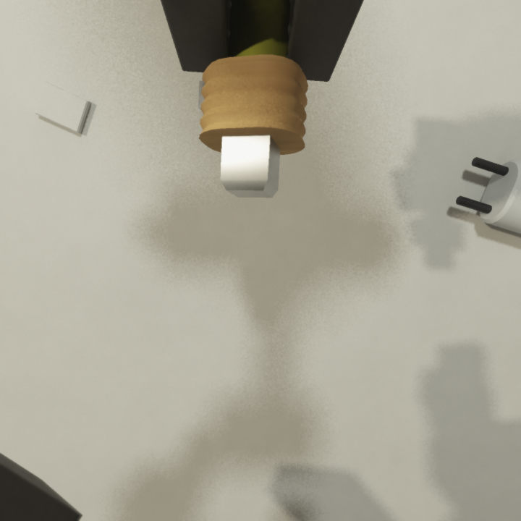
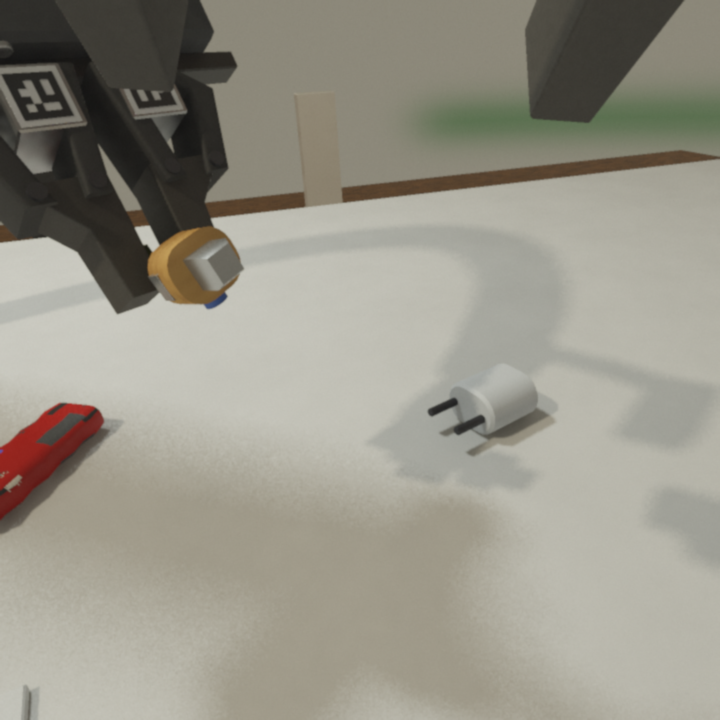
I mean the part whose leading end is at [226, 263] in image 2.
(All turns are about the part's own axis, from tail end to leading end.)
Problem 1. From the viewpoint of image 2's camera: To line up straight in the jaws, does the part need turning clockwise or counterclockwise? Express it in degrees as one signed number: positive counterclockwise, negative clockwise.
-17
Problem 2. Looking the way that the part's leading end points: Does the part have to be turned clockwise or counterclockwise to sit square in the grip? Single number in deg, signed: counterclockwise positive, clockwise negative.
17
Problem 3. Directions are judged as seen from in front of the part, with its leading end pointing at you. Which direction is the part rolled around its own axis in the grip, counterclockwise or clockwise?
counterclockwise
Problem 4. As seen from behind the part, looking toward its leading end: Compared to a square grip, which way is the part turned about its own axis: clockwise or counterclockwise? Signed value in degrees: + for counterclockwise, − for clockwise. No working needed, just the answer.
-17
